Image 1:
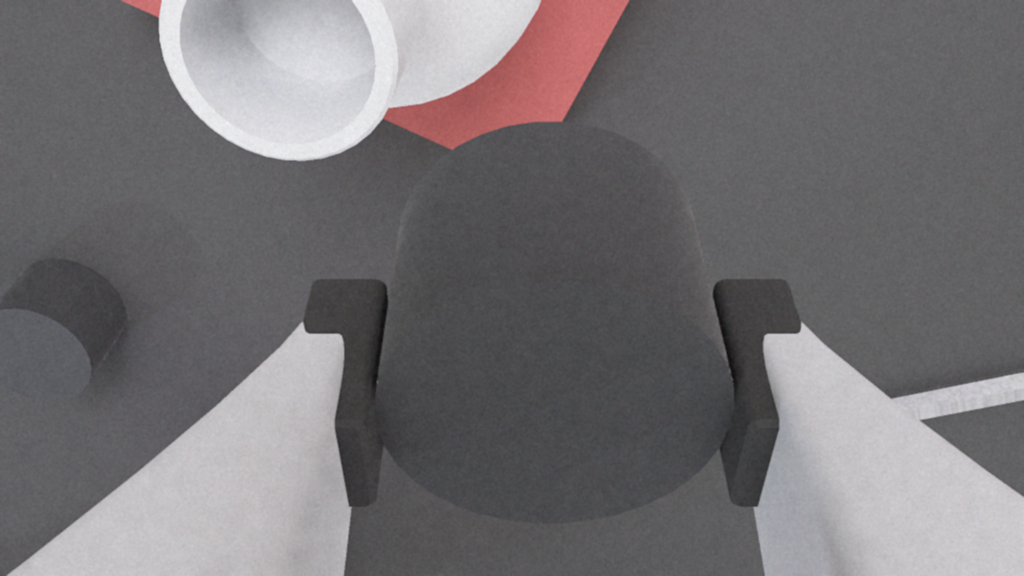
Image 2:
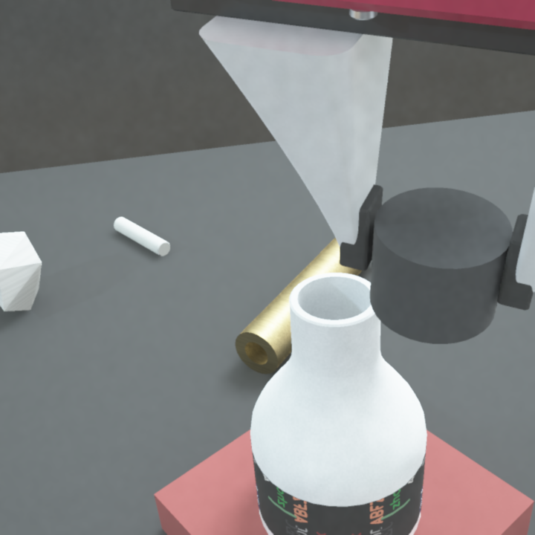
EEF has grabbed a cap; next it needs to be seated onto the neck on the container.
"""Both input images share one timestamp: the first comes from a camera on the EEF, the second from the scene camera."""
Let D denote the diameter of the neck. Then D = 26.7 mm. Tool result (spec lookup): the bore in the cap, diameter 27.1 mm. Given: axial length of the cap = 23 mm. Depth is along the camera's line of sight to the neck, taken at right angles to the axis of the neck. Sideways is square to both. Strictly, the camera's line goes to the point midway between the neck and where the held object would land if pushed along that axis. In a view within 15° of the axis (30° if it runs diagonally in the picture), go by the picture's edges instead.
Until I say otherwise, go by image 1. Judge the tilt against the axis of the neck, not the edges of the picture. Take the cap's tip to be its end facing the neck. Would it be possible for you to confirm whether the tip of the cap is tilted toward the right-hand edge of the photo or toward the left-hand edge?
It is tilted toward the left-hand edge.
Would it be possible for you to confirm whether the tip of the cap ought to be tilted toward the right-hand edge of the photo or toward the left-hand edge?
It ought to be tilted toward the right-hand edge.
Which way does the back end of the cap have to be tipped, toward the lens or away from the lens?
Toward the lens
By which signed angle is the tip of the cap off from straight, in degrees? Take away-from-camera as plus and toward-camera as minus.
-4.2°
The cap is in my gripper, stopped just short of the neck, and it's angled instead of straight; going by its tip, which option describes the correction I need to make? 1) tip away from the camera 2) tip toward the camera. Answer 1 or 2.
1
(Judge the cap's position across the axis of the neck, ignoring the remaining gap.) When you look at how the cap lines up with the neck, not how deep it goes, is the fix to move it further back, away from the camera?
No
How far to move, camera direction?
2.1 mm toward the camera.
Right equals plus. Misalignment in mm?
33.6 mm
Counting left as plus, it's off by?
-33.6 mm
